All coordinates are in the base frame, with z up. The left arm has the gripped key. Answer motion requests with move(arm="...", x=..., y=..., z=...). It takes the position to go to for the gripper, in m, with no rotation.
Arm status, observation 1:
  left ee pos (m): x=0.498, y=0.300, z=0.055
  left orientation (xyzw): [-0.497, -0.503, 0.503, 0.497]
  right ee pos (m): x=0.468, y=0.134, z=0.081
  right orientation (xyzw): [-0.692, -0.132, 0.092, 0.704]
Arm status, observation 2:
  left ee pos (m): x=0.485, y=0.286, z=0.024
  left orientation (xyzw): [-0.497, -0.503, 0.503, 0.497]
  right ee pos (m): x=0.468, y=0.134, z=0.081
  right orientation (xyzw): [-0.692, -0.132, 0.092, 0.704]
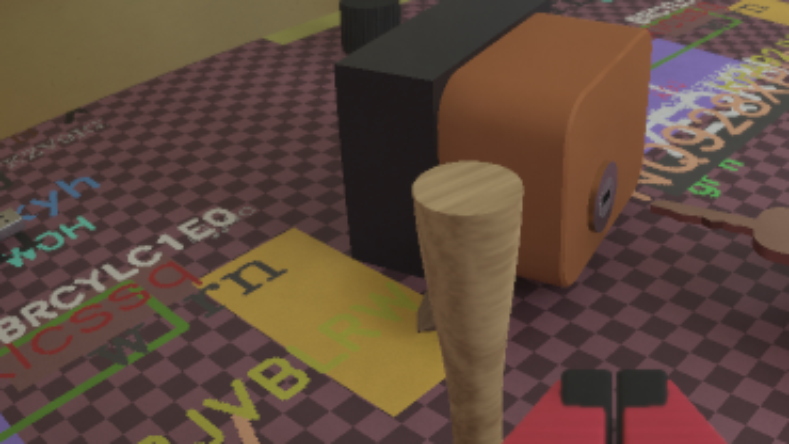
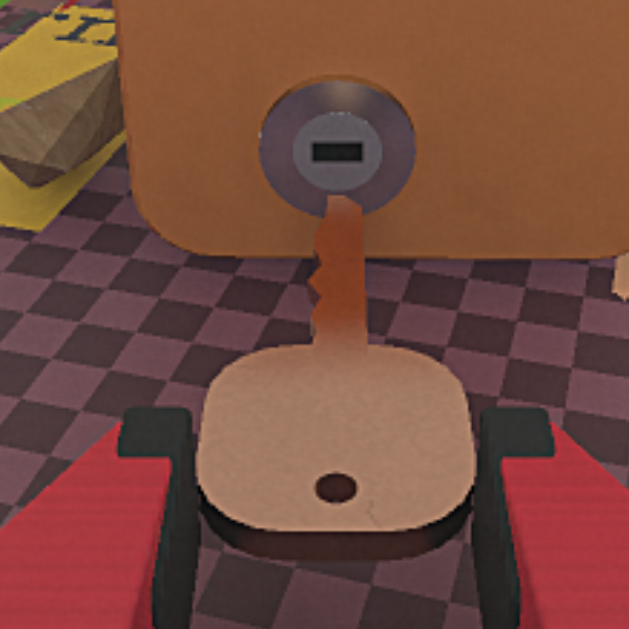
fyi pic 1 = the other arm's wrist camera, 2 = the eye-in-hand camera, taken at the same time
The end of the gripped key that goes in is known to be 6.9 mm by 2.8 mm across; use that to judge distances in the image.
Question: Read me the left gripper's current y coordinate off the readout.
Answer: 0.286
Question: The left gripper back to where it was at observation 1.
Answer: move(arm="left", x=0.498, y=0.300, z=0.055)
